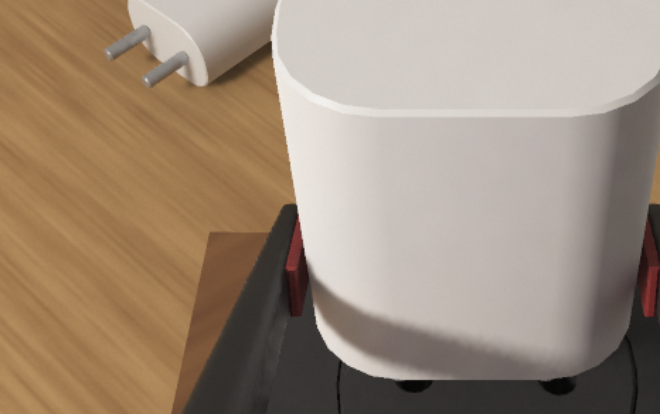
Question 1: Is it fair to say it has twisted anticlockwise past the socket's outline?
Yes
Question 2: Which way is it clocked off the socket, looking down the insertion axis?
Counterclockwise
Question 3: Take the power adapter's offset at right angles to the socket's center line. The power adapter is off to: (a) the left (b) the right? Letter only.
a
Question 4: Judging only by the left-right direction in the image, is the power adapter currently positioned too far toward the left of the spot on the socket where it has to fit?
Yes
